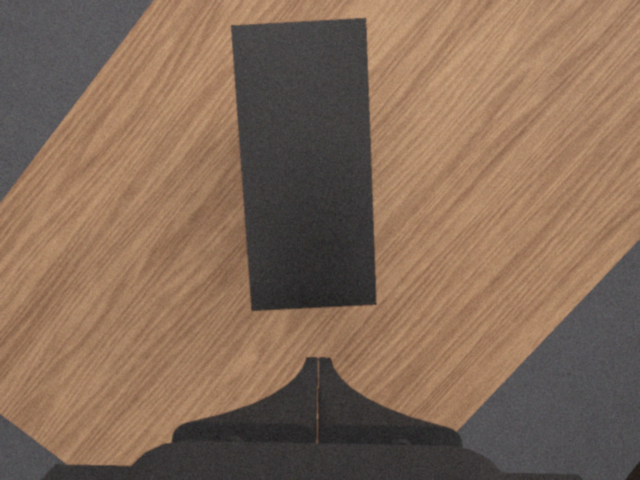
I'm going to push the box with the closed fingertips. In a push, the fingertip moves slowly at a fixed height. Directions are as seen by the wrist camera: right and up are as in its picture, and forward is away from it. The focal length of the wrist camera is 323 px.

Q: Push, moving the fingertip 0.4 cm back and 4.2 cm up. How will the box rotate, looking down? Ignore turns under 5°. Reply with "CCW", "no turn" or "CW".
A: no turn

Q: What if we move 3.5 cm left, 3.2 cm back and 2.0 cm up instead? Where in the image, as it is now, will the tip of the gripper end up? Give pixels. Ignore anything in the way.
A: (208, 337)

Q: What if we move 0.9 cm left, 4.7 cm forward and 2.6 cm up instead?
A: (302, 284)

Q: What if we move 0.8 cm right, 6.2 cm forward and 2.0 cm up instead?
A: (331, 290)

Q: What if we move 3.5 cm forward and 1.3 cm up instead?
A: (318, 312)

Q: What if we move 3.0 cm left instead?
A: (246, 361)

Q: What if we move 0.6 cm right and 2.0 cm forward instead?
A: (330, 346)

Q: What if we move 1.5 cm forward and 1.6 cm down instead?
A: (318, 383)

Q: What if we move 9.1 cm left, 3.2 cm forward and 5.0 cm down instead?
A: (144, 433)
